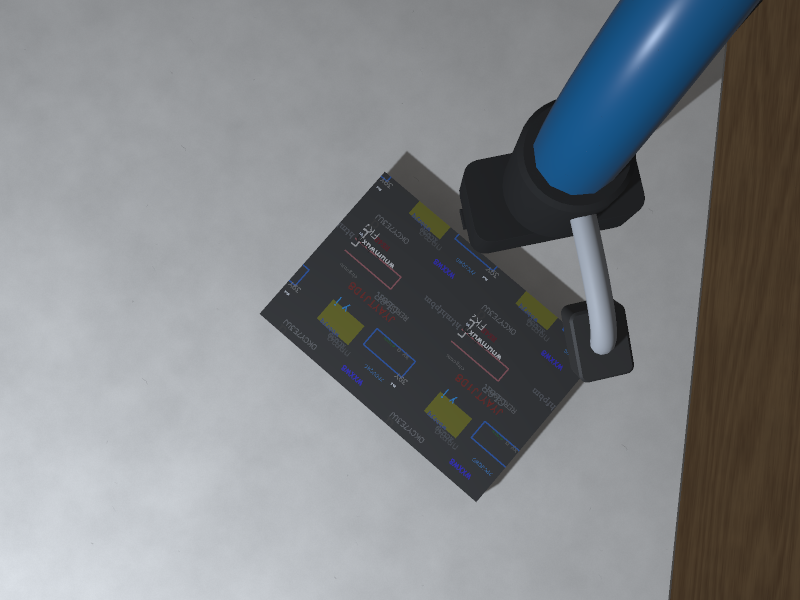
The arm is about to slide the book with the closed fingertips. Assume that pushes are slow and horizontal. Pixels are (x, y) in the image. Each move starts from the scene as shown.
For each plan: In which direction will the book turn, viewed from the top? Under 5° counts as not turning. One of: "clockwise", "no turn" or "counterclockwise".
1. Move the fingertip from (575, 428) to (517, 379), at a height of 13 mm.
no turn
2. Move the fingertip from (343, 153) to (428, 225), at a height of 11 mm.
clockwise
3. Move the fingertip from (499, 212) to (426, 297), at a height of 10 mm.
counterclockwise
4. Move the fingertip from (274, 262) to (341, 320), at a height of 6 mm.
counterclockwise
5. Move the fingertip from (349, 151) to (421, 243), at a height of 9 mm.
clockwise
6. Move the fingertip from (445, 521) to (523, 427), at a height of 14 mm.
counterclockwise
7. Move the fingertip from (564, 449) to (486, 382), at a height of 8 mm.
no turn
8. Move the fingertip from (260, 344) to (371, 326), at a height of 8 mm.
clockwise
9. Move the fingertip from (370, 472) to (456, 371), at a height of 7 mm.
counterclockwise
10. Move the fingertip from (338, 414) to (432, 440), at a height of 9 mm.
counterclockwise
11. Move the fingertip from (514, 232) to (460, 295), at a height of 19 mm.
no turn
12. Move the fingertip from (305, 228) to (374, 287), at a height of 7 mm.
no turn
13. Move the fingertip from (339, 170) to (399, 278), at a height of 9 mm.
no turn
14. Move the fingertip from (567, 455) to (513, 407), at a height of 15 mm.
no turn
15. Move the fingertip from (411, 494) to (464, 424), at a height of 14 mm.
counterclockwise
